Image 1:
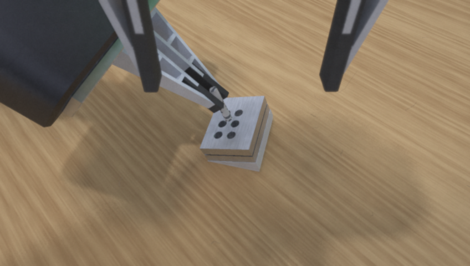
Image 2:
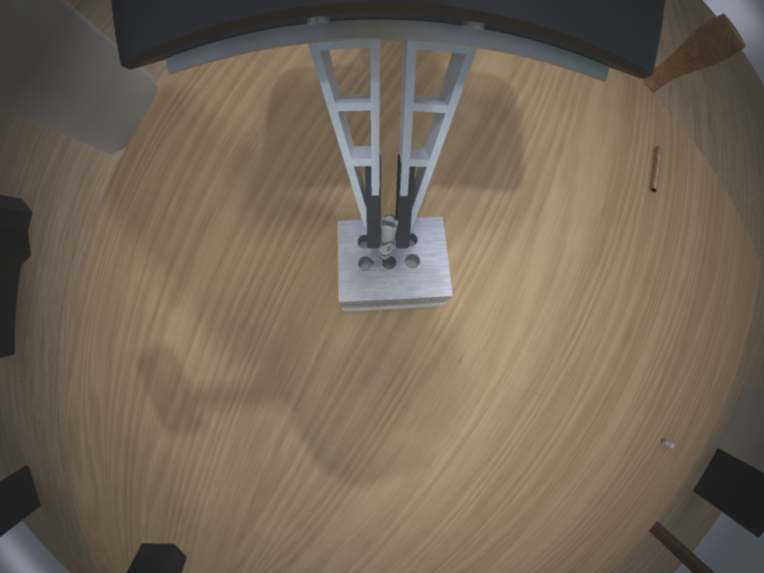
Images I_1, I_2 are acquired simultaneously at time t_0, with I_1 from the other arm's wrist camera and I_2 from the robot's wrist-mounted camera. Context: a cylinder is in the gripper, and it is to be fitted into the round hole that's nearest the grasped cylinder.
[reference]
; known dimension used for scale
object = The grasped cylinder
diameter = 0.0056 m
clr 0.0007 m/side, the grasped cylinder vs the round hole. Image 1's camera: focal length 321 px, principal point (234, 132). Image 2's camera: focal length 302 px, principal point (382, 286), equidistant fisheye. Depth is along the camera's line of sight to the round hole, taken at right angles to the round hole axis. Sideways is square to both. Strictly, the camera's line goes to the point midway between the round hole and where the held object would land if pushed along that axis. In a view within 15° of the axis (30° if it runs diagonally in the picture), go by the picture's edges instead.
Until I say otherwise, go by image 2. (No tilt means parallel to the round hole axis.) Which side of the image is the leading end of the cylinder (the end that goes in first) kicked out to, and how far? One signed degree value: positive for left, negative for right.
2°
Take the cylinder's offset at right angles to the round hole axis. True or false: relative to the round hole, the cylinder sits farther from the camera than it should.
True
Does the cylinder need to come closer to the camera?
Yes.
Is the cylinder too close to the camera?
No.
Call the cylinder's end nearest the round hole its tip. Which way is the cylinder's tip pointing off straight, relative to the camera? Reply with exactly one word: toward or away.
toward
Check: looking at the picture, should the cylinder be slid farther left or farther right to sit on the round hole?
Farther right
